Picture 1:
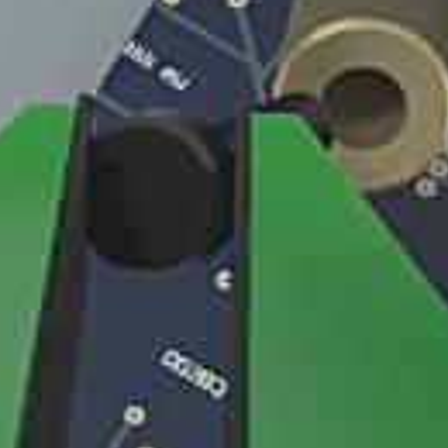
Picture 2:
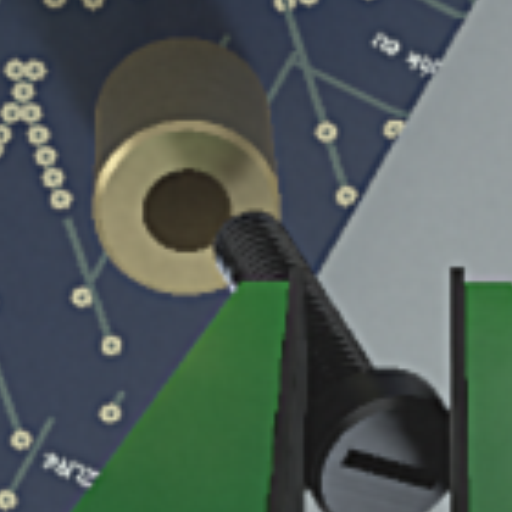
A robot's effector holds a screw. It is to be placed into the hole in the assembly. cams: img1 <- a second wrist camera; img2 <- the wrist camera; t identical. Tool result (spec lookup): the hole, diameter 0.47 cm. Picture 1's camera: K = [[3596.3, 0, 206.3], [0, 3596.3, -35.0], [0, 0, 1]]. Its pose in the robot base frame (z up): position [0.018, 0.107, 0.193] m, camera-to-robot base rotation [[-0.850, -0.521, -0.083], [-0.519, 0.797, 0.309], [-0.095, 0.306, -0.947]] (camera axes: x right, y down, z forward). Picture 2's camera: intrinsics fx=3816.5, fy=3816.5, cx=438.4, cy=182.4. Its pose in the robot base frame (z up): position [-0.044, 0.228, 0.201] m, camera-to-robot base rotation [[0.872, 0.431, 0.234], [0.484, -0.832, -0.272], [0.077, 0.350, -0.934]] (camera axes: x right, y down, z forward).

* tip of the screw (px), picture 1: (300, 128)
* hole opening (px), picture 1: (363, 108)
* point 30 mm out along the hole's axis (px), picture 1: (327, 339)
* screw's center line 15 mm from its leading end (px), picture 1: (195, 176)
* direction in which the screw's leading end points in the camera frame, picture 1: [0.36, -0.11, 0.93]
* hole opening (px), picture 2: (186, 211)
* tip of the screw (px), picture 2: (248, 242)
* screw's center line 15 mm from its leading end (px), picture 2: (345, 397)
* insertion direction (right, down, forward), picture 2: [-0.08, -0.35, 0.93]
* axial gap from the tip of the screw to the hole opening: 4.1 mm
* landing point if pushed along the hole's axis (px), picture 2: (245, 212)
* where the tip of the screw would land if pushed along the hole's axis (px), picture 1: (306, 100)
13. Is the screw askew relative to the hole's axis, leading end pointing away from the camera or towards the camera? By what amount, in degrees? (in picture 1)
8° away
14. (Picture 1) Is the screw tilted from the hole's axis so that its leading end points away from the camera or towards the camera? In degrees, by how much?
8° away
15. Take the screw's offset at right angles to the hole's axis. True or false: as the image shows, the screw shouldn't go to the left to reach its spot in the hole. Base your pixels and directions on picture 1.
True
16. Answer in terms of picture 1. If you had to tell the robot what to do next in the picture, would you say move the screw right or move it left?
I'd say move it right.
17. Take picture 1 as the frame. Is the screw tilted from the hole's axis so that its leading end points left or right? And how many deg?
17° right
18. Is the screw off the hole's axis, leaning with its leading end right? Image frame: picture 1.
yes
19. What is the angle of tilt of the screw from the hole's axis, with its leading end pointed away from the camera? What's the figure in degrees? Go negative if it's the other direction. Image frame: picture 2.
-11
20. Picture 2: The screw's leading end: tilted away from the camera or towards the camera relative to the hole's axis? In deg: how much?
11° towards
